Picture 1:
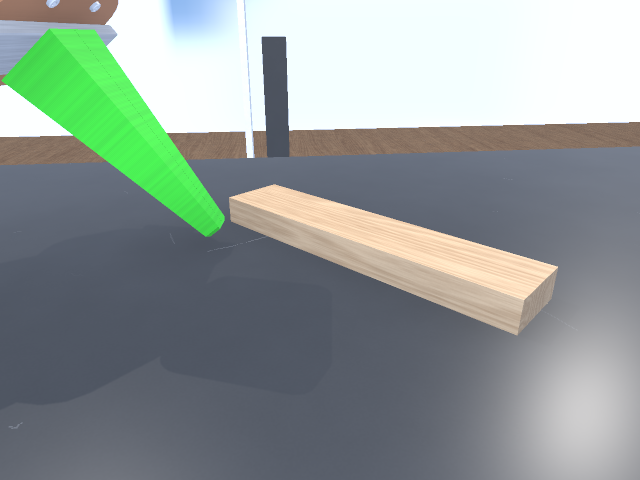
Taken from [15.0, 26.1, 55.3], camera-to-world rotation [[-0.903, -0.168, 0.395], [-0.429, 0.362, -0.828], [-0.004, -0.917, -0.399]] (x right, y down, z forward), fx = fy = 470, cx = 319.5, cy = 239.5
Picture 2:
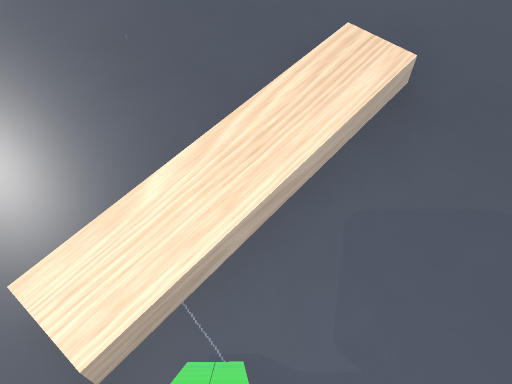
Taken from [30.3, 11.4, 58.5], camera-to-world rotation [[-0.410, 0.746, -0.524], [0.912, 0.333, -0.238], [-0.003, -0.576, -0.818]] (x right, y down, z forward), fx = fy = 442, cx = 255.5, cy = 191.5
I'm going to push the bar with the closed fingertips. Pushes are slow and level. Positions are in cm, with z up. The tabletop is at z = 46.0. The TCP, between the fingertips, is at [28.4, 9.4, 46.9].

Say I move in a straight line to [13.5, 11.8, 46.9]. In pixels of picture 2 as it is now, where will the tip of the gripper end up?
[433, 52]

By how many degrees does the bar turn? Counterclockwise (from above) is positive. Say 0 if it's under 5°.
0
